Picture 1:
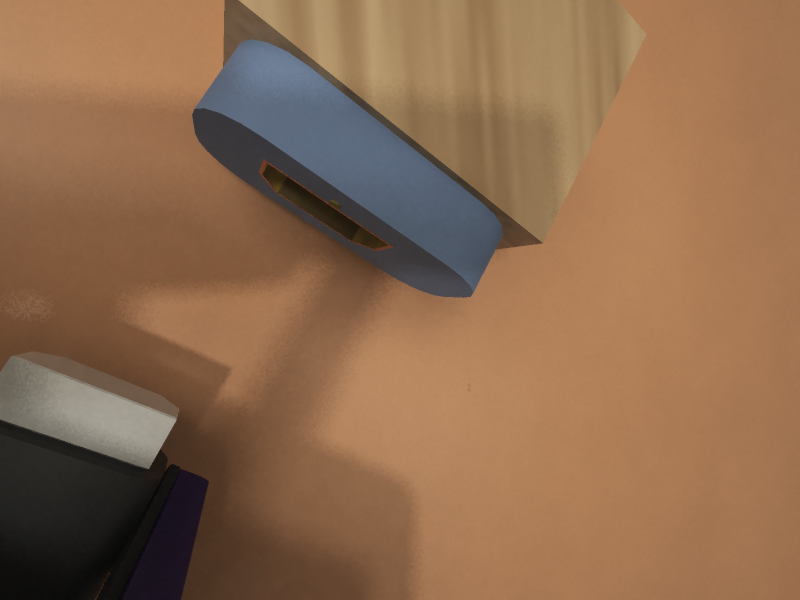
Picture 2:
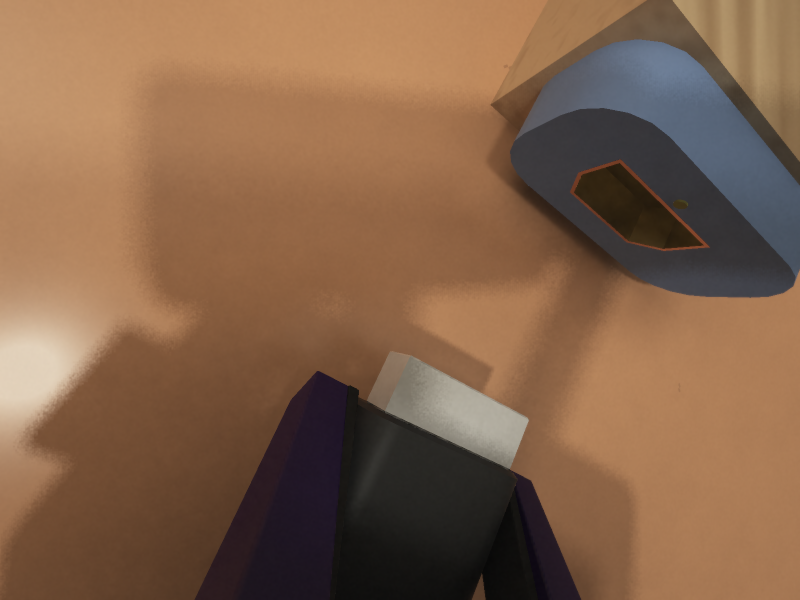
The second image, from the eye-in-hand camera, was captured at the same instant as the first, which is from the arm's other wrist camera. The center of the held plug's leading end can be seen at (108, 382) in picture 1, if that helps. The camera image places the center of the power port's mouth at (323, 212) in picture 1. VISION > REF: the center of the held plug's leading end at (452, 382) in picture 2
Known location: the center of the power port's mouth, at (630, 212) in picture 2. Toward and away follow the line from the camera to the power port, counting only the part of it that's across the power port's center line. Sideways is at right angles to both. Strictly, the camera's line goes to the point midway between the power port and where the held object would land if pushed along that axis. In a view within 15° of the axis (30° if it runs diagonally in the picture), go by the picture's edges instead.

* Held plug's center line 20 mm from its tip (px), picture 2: (398, 506)
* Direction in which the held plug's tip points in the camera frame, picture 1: [0.42, -0.88, 0.21]
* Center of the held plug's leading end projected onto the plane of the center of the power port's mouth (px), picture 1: (247, 168)

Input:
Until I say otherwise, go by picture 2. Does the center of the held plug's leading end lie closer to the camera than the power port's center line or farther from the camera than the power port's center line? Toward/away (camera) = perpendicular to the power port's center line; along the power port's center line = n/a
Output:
Closer

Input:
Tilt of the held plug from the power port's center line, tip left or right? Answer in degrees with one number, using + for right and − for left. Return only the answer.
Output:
-3.4

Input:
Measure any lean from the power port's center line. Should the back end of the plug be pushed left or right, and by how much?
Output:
Left, 3.4°

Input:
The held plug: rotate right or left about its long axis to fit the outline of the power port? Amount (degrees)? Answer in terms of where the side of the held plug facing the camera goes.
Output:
0.2° right
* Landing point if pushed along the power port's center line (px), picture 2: (560, 168)
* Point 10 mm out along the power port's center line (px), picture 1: (294, 260)

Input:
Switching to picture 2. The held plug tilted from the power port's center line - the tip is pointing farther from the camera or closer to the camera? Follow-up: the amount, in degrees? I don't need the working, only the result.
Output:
1.4° farther

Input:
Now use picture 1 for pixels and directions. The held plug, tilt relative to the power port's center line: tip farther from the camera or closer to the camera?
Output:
Farther

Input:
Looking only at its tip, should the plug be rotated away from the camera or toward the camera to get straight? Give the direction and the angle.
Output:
Toward the camera, 3.2°
